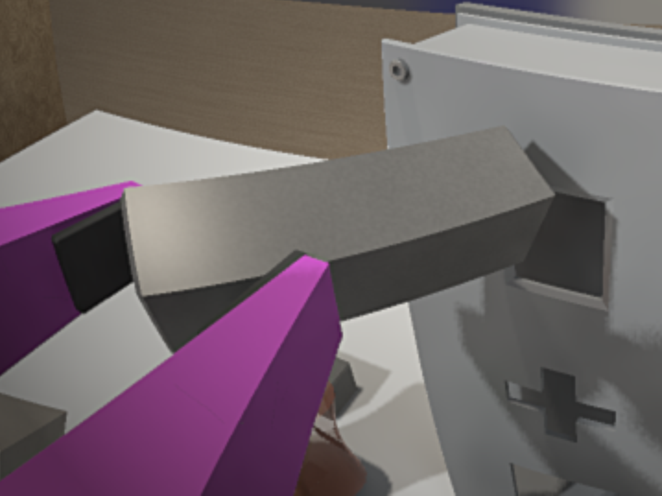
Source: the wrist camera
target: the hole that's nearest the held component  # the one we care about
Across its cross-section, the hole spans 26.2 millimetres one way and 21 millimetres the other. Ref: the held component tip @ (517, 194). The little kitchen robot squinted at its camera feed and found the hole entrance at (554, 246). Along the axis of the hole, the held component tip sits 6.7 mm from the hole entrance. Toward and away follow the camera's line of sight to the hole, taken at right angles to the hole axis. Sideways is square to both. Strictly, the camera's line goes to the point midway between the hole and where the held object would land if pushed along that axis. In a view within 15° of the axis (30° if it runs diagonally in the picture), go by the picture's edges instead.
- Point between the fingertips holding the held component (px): (227, 253)
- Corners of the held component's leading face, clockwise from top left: (509, 131), (554, 193), (526, 253), (487, 195)
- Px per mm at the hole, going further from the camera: 3.5
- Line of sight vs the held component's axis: 61°
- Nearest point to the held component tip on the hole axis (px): (542, 262)
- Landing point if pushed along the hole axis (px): (531, 180)
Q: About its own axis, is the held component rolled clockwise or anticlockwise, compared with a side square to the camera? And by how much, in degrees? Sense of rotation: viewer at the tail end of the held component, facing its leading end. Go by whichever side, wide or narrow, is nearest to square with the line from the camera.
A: 29° anticlockwise
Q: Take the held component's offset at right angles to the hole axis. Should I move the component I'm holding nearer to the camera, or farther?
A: I should move it farther.
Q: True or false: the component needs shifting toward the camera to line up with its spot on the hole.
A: False
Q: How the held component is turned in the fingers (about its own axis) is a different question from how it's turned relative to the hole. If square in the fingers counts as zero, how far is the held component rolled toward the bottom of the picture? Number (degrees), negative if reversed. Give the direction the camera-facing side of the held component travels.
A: 26
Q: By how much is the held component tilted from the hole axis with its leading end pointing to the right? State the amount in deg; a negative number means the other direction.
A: 26
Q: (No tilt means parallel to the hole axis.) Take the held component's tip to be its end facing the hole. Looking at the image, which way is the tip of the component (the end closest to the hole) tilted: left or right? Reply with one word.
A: right
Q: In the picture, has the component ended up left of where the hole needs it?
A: Yes
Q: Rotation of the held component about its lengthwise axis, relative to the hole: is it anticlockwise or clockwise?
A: Clockwise
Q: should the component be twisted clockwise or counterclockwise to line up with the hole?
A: counterclockwise
